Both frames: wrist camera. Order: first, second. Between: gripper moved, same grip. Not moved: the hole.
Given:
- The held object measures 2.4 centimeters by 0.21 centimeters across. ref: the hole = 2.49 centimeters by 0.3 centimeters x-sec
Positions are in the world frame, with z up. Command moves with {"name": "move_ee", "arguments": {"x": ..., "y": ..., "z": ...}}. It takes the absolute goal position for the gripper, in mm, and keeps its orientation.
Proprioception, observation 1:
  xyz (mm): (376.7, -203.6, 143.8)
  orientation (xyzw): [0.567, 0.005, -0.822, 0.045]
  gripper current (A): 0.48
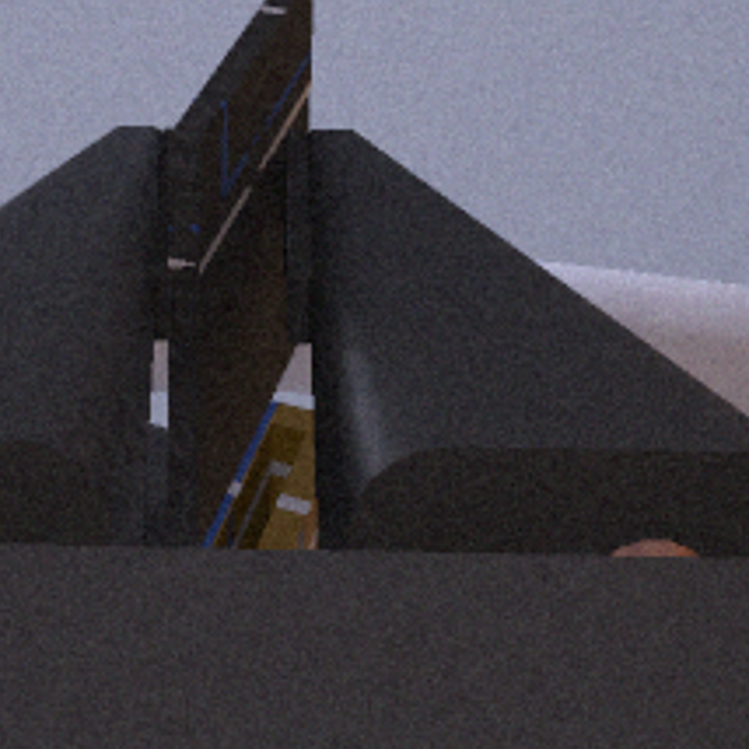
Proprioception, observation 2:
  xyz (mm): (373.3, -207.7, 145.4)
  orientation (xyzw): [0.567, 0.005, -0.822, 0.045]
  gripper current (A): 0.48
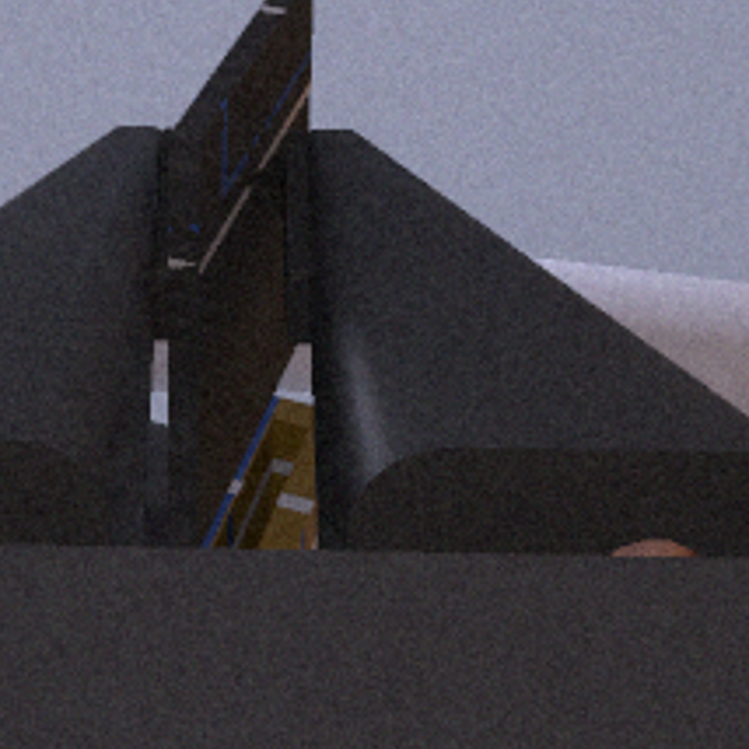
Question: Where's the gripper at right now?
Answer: (373.3, -207.7, 145.4)
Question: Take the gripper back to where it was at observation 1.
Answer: {"name": "move_ee", "arguments": {"x": 376.7, "y": -203.6, "z": 143.8}}
